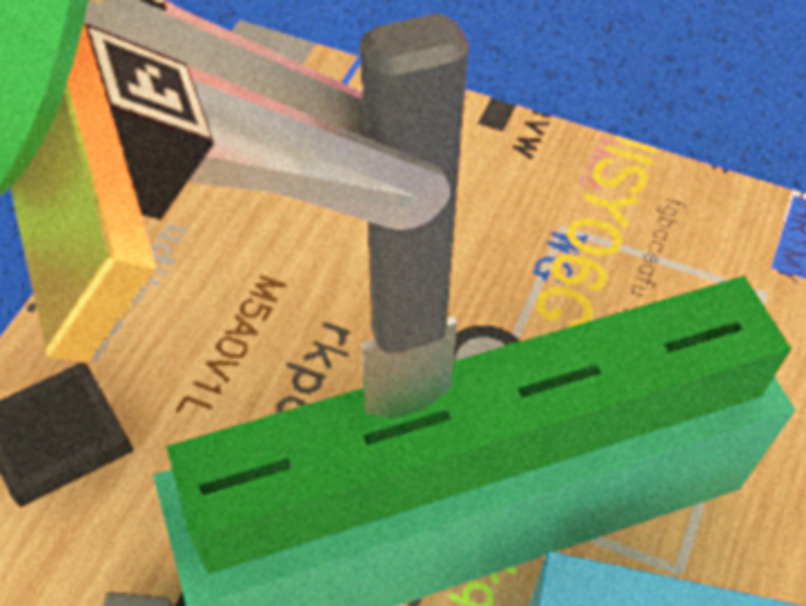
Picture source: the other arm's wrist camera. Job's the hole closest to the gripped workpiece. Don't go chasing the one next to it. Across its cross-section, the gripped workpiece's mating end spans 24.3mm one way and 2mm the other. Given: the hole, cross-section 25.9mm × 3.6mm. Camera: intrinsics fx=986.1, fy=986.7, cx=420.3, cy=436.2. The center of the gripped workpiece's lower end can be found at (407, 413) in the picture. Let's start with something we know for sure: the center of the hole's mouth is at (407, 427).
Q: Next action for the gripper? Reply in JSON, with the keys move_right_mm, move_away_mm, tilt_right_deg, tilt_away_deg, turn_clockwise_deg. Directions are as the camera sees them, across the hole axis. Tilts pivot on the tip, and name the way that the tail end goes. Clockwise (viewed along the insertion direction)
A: {"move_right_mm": 0.0, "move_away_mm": 0.0, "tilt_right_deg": 0, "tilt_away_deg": 0, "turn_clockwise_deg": 0}
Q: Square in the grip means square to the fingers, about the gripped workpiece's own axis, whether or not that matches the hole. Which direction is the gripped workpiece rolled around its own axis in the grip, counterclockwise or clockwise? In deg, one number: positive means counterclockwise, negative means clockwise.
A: 0
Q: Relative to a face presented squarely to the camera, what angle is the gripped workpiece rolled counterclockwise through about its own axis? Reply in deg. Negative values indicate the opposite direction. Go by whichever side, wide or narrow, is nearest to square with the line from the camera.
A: 20
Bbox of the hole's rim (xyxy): [362, 409, 451, 445]
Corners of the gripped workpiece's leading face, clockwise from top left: (392, 416), (421, 407), (423, 410), (393, 419)
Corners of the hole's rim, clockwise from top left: (362, 435), (447, 409), (451, 419), (366, 445)
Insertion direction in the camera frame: [-0.02, 0.48, 0.88]
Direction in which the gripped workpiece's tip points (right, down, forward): [-0.02, 0.48, 0.88]
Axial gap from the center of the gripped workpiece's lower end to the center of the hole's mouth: 8.1 mm
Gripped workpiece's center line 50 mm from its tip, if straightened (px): (409, 307)
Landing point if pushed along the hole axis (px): (407, 427)
